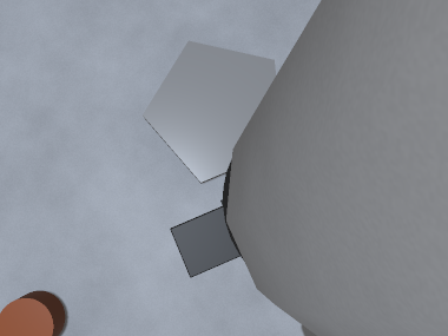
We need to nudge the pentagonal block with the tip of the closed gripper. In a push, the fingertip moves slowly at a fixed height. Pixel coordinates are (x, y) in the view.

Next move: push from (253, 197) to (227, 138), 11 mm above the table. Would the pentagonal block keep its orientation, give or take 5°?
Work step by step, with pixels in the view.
In the view, it goes mostly up.
The center of mass is at (217, 111).
The push's line passes through the center of mass.
Pushing up, through the center of mass, slides it with almost no turn.
Answer: Yes
